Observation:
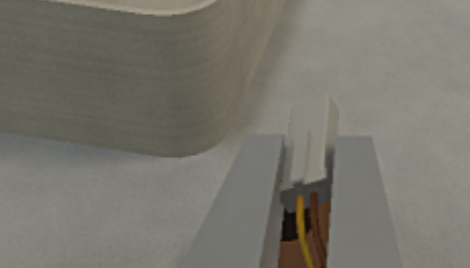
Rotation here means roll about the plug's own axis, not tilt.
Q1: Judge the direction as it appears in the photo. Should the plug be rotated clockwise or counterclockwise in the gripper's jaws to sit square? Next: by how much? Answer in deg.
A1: 25.1 deg clockwise
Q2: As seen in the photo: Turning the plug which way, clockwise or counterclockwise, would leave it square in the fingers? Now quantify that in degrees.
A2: 25.1 deg clockwise
